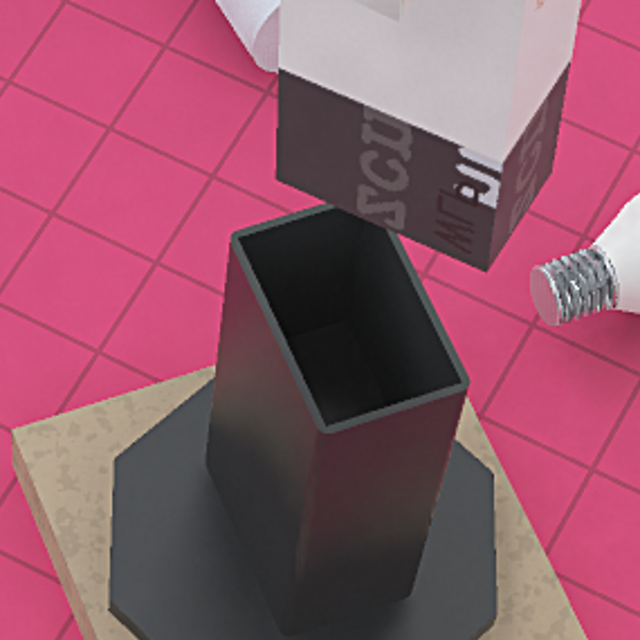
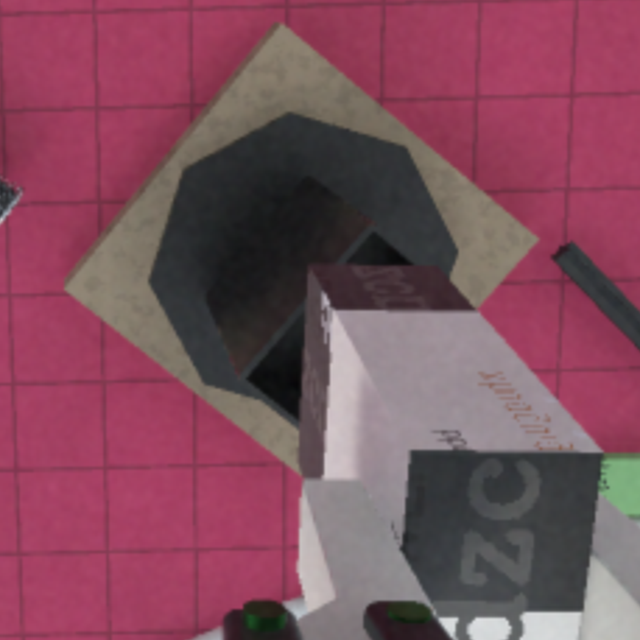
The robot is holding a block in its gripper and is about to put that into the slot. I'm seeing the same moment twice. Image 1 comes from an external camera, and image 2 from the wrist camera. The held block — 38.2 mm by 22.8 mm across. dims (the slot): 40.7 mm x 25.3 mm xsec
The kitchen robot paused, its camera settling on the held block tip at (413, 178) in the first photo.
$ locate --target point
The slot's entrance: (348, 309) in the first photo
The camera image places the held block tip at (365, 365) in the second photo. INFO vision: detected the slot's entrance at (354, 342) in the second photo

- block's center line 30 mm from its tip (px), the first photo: (425, 55)
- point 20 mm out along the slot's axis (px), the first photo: (360, 245)
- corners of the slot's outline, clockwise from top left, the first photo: (237, 237), (369, 196), (462, 382), (326, 426)
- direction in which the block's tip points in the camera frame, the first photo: [0.07, 0.47, 0.88]
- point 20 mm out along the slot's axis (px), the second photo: (374, 367)
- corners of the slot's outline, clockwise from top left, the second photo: (373, 230), (464, 305), (335, 450), (245, 378)
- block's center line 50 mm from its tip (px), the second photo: (428, 479)
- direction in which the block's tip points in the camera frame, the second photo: [0.03, -0.29, 0.96]
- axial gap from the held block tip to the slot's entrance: 36.3 mm
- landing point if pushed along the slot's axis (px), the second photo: (329, 320)
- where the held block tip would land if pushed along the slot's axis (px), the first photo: (387, 298)
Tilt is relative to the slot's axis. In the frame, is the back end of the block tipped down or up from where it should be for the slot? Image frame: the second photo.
down
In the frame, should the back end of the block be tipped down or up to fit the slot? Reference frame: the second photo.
up
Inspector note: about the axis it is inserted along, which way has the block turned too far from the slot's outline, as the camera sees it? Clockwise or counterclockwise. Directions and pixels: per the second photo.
counterclockwise
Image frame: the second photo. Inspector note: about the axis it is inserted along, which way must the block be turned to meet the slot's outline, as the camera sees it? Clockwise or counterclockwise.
clockwise
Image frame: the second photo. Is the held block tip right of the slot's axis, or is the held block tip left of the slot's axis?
left
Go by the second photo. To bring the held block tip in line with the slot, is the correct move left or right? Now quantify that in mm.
right, 5.4 mm
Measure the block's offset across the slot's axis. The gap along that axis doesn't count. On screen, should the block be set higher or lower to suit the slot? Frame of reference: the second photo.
lower
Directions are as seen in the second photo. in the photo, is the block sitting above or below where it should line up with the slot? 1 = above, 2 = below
1
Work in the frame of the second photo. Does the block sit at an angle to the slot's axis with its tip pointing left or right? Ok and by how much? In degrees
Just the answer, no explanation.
right, 1°
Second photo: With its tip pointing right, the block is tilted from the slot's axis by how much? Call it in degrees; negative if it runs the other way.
1
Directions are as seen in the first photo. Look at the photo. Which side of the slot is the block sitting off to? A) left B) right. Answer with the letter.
B
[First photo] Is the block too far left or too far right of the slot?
right
